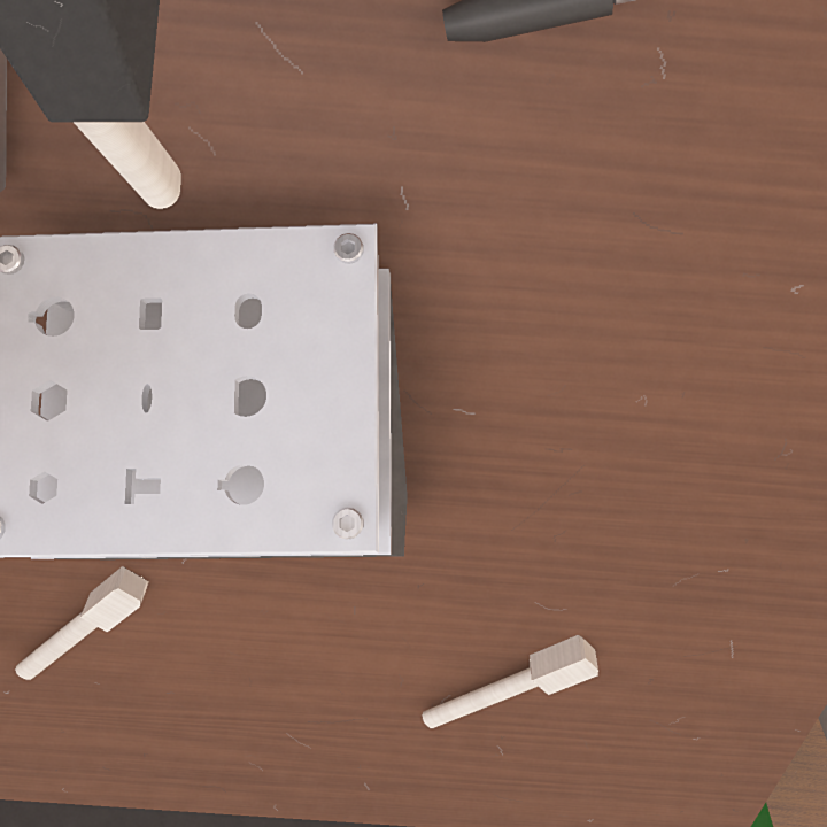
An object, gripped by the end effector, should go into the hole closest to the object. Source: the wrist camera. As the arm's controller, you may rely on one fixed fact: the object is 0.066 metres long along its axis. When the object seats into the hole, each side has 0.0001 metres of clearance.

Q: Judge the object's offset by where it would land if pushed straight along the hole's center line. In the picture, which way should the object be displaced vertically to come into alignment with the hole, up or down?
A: Down
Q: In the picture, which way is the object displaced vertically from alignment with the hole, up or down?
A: Up
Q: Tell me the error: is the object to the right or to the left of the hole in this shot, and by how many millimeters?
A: To the right, 1.7 millimeters
